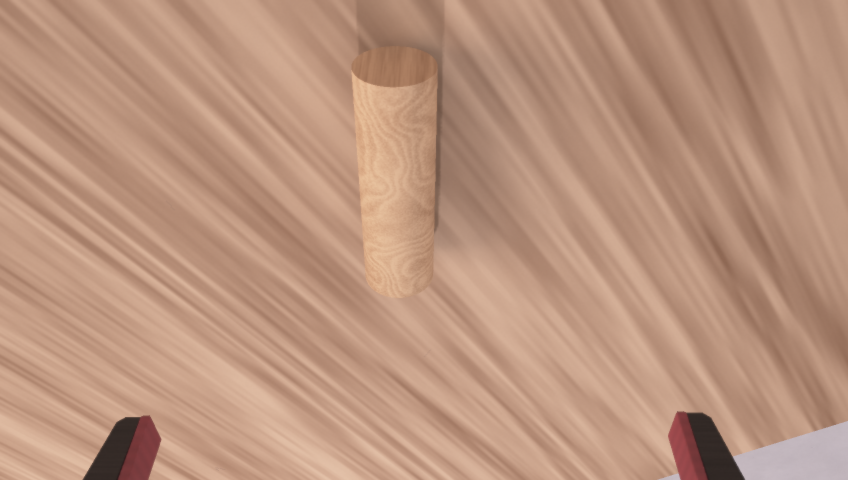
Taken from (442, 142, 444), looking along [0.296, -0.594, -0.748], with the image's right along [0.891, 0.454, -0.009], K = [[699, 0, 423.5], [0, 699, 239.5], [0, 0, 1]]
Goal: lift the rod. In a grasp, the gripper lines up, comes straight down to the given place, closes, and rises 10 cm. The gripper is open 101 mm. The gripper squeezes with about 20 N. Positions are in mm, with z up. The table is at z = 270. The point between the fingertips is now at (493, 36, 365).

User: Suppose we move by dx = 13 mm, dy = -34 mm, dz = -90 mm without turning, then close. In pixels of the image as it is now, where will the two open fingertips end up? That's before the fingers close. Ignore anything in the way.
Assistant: (254, 251) and (563, 247)

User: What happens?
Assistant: It's held firmly, and lifts cleanly.

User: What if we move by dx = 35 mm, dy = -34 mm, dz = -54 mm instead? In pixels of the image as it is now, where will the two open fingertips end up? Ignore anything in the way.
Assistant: (301, 359) and (641, 356)
